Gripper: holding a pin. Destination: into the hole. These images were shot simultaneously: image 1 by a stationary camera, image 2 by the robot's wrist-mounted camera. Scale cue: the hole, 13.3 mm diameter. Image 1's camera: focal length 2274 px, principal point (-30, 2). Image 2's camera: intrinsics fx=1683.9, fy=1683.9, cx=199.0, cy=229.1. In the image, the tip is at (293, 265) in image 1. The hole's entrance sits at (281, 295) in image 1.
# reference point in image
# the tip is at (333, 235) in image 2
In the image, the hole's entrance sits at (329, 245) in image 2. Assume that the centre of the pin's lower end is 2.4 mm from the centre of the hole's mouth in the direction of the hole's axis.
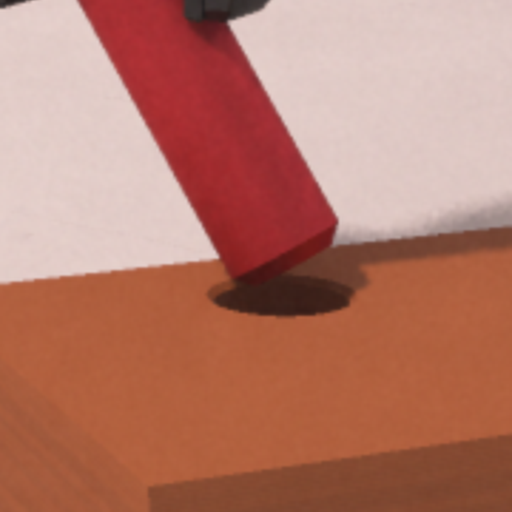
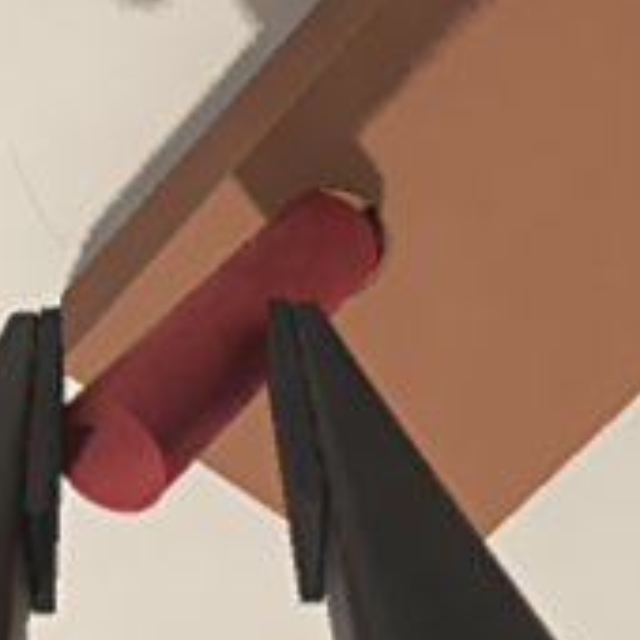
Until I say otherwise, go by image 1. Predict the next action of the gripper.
Swing the pin's back end 29 degrees right and 13 degrees toward the camera, pivoting on its tip. Shift the pin 1.2 mm left and 2.2 mm toward the camera. Then slide it straight in.
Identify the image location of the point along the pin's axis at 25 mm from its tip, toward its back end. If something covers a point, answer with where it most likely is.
(170, 44)
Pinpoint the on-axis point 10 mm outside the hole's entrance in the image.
(281, 195)
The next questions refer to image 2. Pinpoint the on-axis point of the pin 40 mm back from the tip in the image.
(153, 411)
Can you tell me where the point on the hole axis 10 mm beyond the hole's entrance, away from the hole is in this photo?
(339, 286)
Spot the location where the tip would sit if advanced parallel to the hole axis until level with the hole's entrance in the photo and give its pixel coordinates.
(331, 225)
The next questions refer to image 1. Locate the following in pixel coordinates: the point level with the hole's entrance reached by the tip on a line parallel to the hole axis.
(293, 288)
